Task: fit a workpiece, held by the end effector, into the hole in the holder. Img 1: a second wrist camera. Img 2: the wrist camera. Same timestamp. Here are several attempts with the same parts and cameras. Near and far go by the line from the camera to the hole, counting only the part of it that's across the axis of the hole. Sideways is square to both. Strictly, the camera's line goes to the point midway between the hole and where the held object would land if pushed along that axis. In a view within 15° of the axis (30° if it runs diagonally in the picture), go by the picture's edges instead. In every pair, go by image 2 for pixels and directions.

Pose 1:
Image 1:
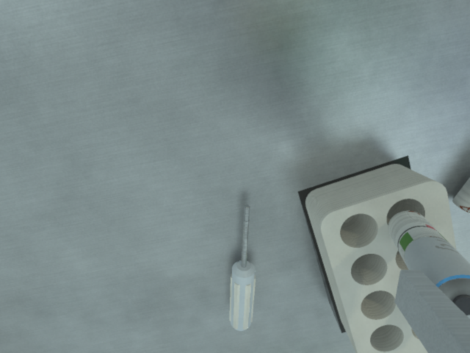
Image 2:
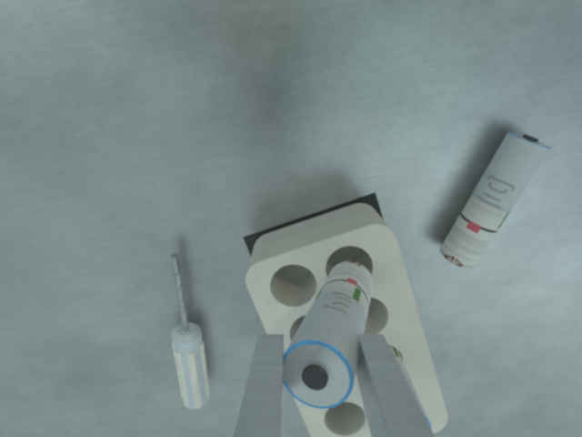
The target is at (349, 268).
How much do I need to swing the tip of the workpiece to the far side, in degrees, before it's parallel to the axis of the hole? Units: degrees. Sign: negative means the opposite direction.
-10.5
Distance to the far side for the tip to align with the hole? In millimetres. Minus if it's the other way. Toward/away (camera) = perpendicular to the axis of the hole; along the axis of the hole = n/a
-5
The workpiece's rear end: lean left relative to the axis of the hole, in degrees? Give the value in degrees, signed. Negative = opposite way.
+13.6

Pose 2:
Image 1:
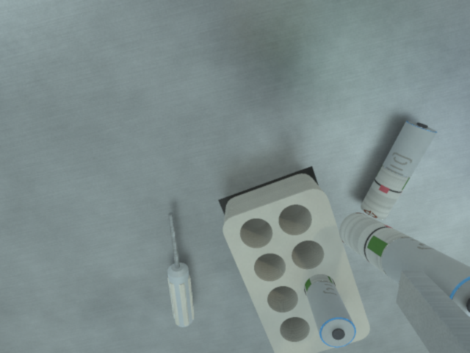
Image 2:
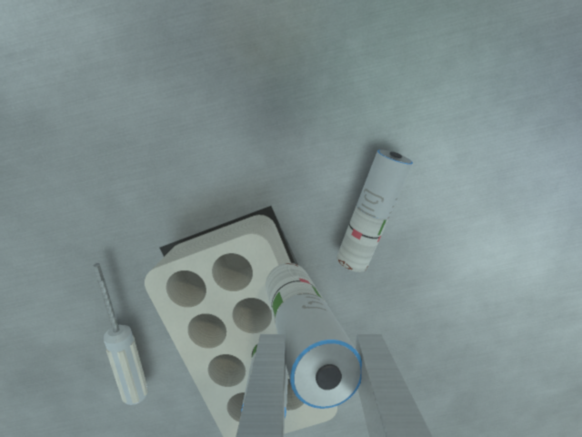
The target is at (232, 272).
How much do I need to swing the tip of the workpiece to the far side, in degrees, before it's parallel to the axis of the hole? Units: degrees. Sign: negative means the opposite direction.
-7.7
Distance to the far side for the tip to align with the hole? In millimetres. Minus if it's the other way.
+11
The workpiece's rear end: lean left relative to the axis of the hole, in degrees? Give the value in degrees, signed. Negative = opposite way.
-8.9

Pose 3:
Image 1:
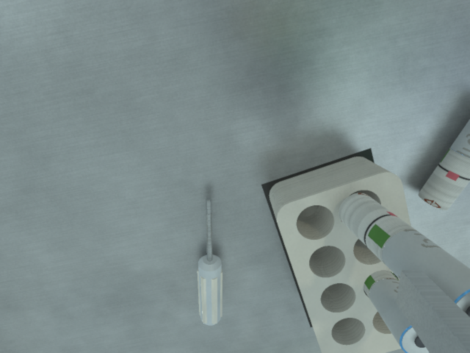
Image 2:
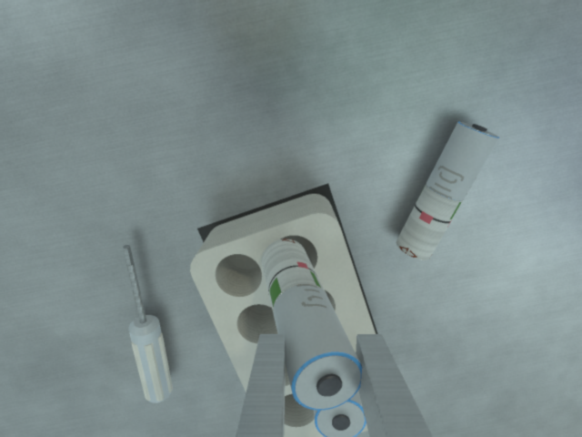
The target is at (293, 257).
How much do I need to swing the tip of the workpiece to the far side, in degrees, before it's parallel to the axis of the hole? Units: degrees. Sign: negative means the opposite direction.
+5.2
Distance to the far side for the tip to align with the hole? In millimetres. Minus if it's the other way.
0
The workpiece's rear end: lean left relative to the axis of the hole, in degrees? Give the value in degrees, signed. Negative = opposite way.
-10.8

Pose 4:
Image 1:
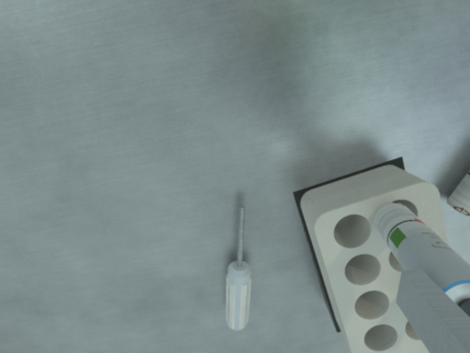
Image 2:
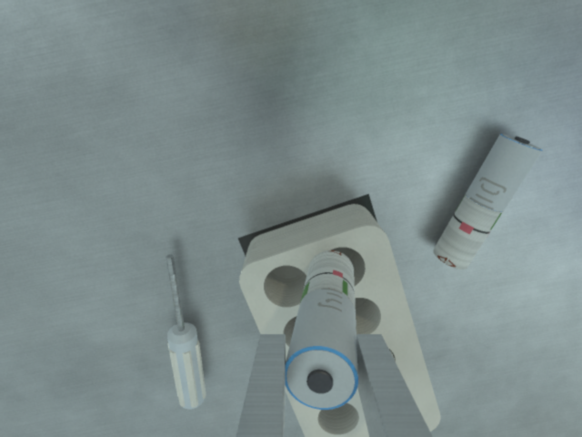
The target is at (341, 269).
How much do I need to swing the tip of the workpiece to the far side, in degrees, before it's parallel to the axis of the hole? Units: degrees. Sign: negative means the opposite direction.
-2.9
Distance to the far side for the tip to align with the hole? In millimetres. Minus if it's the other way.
+1
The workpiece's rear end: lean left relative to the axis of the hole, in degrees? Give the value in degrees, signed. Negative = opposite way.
+7.8

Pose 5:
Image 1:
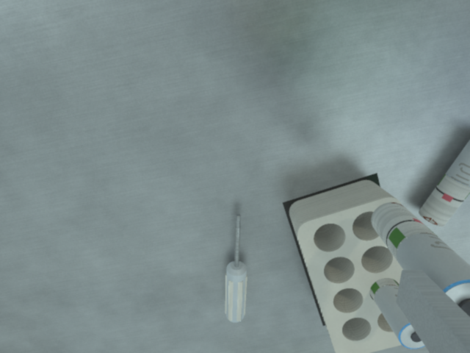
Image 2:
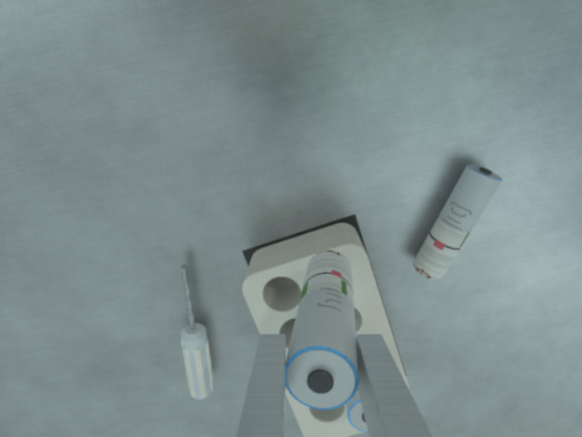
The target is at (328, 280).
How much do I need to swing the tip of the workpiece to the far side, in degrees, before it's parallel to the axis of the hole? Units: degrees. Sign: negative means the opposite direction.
-1.5
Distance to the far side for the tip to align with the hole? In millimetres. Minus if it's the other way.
+17
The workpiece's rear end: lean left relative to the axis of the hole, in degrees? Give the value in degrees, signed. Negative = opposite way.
+5.9
